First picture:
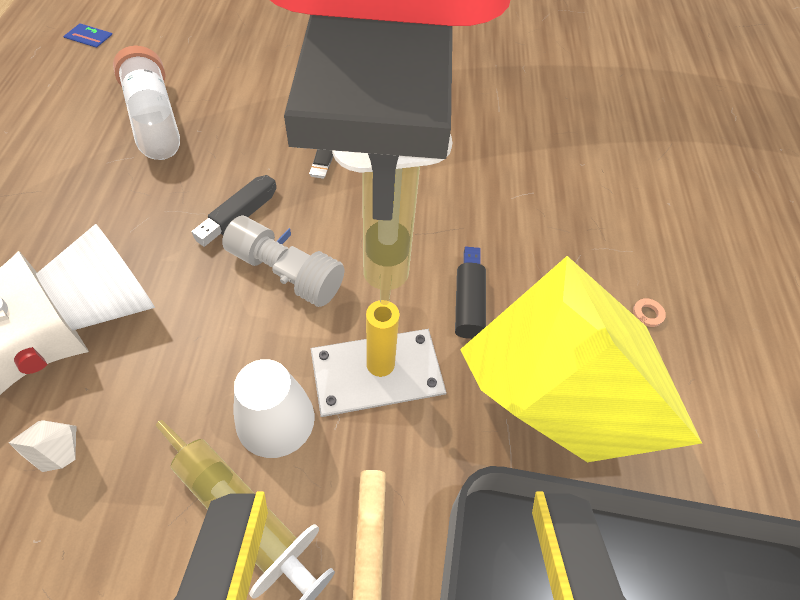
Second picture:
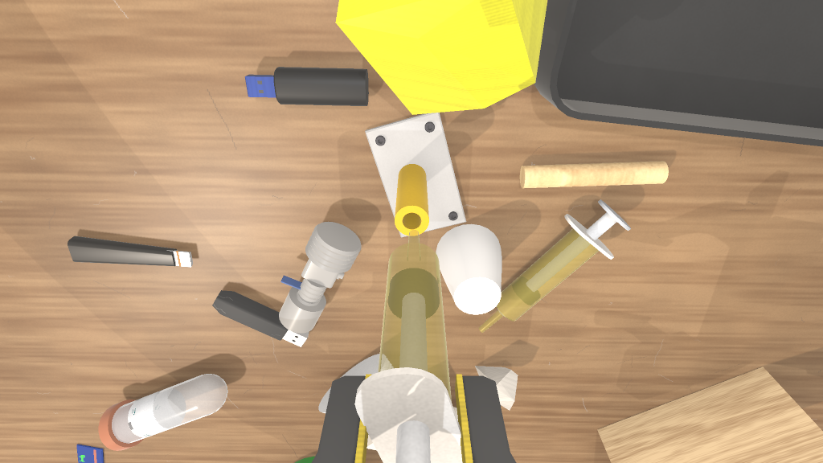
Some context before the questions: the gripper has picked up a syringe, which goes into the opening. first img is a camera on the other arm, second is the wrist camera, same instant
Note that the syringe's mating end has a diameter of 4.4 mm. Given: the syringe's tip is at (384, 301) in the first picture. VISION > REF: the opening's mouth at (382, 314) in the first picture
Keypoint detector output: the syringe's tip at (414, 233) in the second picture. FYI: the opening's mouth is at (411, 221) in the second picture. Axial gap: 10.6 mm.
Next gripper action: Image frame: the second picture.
It's lined up and straight, so guide it straight in.
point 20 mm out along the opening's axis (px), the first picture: (384, 285)
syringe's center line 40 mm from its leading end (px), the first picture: (388, 232)
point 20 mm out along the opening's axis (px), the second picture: (411, 249)
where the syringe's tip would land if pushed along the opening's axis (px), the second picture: (414, 219)
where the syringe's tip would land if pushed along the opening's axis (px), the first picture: (384, 315)
